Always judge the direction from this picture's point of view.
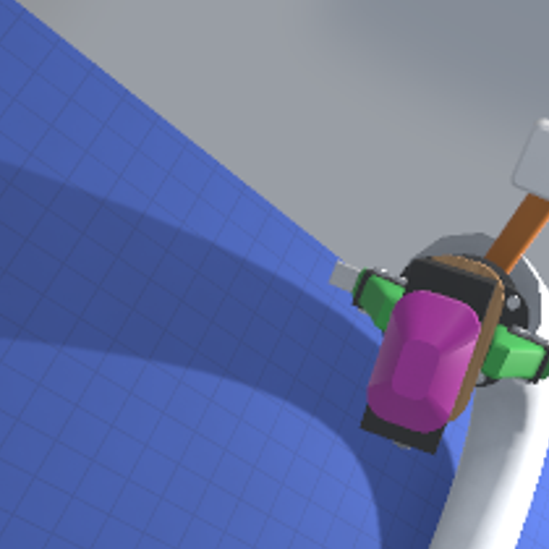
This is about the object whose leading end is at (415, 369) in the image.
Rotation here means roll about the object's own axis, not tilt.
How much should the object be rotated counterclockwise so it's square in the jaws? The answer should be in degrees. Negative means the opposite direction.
-4.8

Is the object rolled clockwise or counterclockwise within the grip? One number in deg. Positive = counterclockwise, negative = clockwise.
4.8
